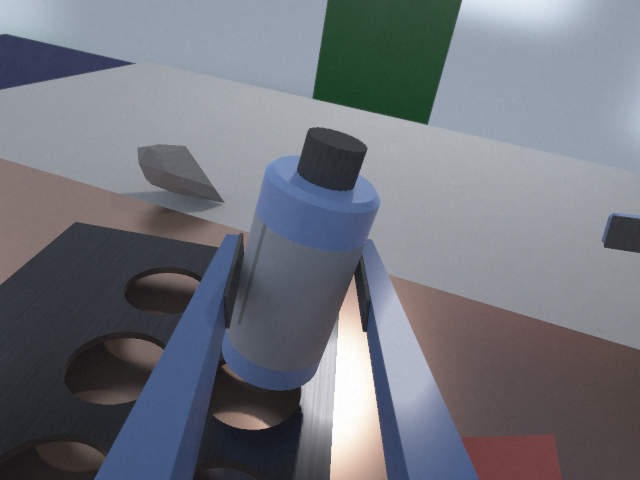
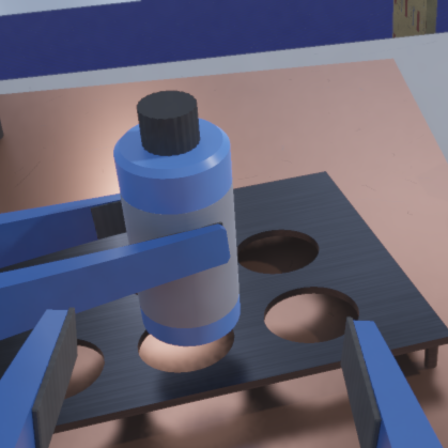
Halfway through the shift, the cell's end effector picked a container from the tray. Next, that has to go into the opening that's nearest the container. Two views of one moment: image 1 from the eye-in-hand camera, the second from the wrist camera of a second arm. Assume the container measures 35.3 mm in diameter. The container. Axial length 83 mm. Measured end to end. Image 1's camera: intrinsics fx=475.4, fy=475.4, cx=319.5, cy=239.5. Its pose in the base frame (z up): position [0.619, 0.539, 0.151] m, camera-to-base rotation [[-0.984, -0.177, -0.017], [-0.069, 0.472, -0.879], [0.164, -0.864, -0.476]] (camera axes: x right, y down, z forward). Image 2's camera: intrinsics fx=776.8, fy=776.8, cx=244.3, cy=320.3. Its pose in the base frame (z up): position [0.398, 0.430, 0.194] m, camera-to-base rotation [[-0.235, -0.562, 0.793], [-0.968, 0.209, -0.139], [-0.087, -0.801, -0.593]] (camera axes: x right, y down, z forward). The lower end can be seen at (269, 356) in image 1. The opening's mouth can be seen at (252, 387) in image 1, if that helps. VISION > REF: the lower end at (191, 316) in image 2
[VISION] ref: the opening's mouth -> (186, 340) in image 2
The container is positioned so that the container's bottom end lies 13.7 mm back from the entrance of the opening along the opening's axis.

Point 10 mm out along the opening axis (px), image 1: (254, 367)
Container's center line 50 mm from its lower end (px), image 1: (306, 239)
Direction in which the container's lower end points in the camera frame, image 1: [-0.28, 0.85, 0.45]
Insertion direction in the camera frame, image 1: [-0.16, 0.86, 0.48]
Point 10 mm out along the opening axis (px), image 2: (182, 319)
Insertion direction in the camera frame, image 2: [0.09, 0.80, 0.59]
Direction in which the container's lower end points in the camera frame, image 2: [0.04, 0.73, 0.68]
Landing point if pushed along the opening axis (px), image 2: (196, 345)
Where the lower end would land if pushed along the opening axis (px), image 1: (265, 383)

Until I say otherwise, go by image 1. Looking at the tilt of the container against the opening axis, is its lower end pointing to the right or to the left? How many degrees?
Left, 7°

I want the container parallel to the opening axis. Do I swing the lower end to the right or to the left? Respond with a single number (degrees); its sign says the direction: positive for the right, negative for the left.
7

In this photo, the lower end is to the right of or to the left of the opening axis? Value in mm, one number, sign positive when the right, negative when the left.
4.7

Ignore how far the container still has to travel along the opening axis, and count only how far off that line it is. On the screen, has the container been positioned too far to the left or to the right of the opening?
It has been positioned too far to the right.

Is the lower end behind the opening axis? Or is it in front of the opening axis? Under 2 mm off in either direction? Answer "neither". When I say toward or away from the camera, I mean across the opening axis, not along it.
Behind

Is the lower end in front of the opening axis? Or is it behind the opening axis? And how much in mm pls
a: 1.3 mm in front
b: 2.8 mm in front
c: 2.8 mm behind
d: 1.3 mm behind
c

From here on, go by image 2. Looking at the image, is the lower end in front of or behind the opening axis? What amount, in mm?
In front, 4.2 mm

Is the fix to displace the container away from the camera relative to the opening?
Yes
